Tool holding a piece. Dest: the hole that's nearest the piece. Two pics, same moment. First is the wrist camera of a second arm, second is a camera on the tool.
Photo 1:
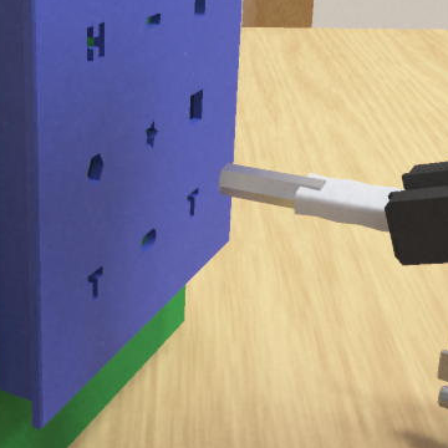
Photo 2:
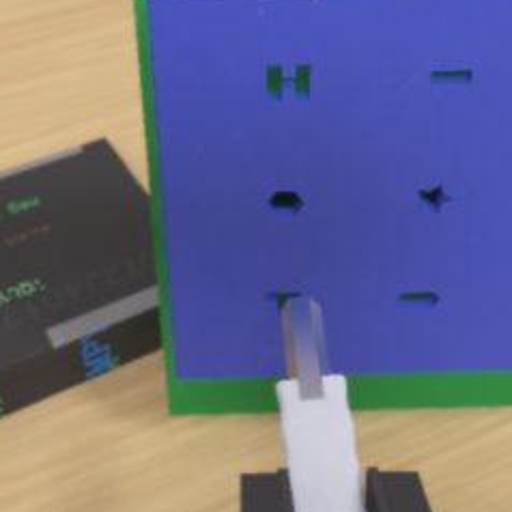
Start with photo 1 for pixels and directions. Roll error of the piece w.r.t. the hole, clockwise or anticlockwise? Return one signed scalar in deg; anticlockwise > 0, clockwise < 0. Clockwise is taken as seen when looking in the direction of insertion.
+8

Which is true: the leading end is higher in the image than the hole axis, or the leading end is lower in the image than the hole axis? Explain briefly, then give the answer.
Leading end at [223, 178], hole at [95, 169]
Gap along the axis ≈ 23.6 mm
Pushed straight in, it lands at [95, 155]
Its miss has a component of 13.4 px toward the top of the picture
Scale that way ≈ 5.68 px/mm
Offset = 13.4 / 5.68 = 2.4 mm
Answer: higher

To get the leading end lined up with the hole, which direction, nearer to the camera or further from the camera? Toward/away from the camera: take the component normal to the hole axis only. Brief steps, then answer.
Photo 1: leading end at [223, 178], hole at [95, 169]
Photo 2: leading end at [300, 307], hole at [285, 204]
Let g be the gap along the axis, d the offset away from photo 1's camera, and s the offset downward in photo 1
s ≈ -2.4 mm
In photo 1 it looks 20.5 mm out along the axis: 0.89 g + 0.45 d = 20.5
In photo 2 it looks 0.1 mm across the axis (right is positive): 0.88 d - 0.48 s = 0.1
Solving: g = 23.6 mm, d = -1.2 mm
Answer: further
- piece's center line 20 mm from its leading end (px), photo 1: [351, 202]
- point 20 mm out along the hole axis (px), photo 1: [202, 189]
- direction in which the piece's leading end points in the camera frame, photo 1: [-0.84, -0.15, 0.52]
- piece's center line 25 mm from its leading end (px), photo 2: [323, 481]
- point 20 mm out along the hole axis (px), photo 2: [298, 301]
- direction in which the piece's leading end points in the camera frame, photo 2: [0.00, -0.58, 0.82]
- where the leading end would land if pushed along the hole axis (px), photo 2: [284, 191]
